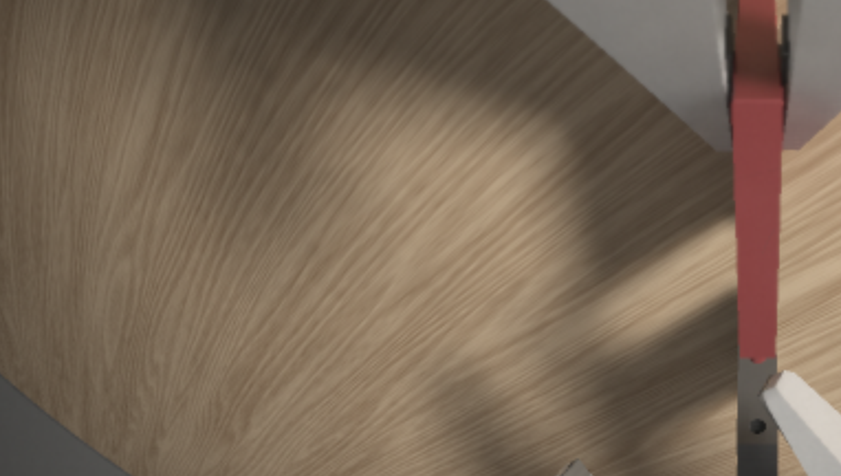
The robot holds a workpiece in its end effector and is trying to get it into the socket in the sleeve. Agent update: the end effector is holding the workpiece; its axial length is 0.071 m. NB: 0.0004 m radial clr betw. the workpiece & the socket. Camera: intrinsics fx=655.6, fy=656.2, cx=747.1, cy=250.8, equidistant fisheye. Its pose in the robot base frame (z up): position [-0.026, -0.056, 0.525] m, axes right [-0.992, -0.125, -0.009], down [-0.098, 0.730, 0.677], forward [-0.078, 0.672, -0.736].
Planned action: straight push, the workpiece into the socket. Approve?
Yes. It's lined up and straight, so slide it straight in.

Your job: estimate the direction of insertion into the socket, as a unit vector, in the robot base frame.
[-0.14, 0.99, 0.00]

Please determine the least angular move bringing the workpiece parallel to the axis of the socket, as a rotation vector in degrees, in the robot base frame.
[0, 0, 0]

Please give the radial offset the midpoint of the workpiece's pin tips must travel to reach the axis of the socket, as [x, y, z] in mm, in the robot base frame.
[0.0, 0.0, 0.0]
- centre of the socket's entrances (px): [757, 357]
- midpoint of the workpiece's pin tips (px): [757, 285]
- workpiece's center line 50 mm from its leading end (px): [757, 118]
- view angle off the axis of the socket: 38°
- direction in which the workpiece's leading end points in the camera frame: [0.01, 0.74, 0.68]
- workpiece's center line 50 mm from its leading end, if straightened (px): [757, 118]
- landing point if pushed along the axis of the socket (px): [757, 356]
